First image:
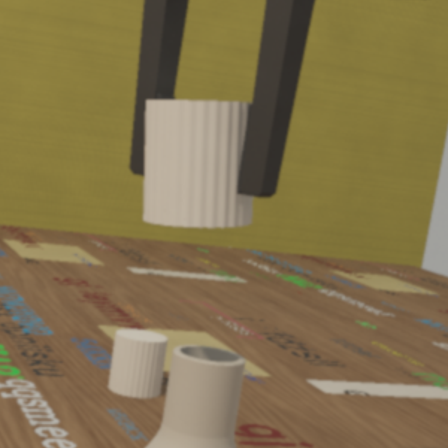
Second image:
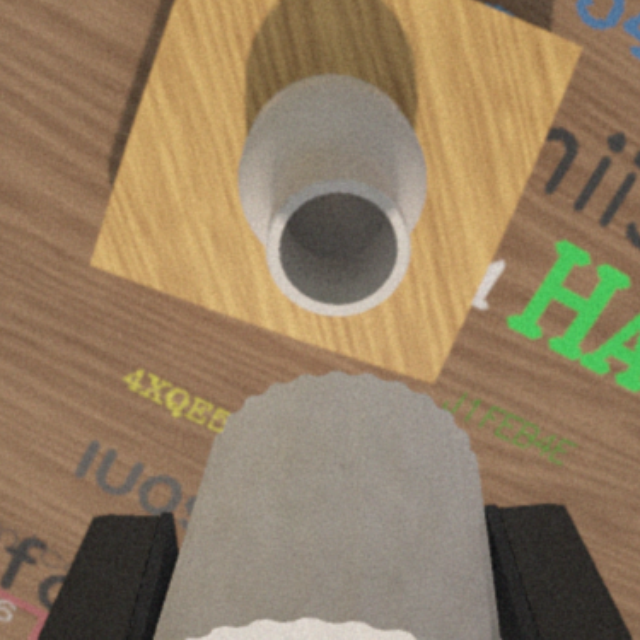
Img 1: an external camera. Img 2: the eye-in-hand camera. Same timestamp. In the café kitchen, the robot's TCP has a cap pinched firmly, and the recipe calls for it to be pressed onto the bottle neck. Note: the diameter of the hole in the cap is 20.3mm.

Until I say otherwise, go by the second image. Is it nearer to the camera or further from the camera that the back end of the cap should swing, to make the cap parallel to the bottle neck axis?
Nearer
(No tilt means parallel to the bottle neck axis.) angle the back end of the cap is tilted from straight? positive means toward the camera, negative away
-5°
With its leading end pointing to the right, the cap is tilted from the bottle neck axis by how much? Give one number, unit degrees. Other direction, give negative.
5
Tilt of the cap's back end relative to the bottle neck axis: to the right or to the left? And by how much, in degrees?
5 degrees left
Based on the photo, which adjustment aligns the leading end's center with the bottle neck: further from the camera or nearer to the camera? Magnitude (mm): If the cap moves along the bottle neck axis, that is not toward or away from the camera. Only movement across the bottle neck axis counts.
12 mm nearer
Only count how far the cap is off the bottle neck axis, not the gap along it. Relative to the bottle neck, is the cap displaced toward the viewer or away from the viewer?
Away from the viewer
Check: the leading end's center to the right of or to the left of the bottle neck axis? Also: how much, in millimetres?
1 mm left
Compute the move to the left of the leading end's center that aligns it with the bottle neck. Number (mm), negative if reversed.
-1
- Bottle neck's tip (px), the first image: [209, 354]
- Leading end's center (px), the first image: [197, 221]
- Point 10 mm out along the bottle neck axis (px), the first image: [215, 316]
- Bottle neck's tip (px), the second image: [338, 250]
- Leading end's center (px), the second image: [342, 483]
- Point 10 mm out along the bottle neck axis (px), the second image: [340, 278]
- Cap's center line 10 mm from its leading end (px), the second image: [336, 556]
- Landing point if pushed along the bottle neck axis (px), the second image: [335, 335]
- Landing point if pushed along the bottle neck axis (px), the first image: [177, 357]
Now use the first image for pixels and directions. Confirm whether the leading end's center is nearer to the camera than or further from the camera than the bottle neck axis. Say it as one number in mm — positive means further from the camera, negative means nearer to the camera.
-9
